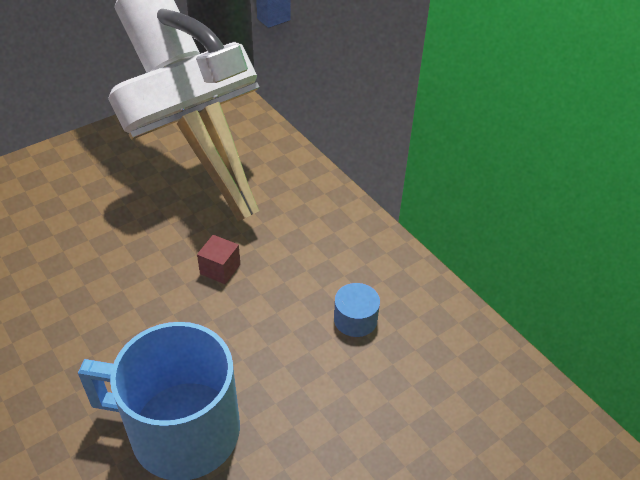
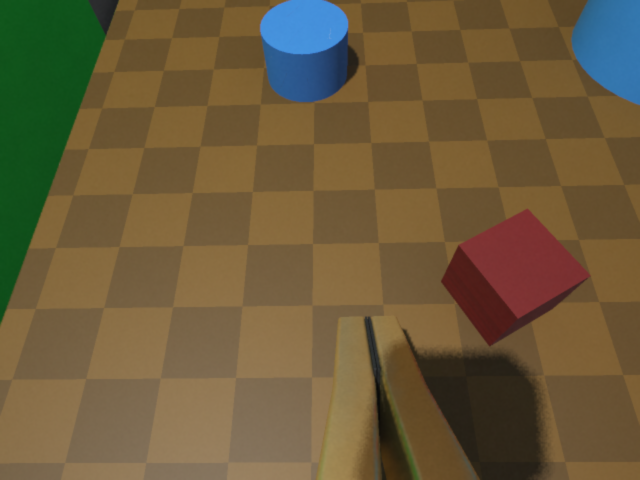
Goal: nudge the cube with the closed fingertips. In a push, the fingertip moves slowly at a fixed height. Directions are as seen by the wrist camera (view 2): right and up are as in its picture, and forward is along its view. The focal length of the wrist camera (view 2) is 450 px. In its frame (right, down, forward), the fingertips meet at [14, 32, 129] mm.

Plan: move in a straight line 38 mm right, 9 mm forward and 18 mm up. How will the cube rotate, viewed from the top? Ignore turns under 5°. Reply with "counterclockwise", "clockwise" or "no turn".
no turn

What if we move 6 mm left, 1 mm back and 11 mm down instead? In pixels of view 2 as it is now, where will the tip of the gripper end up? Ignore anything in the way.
[347, 391]
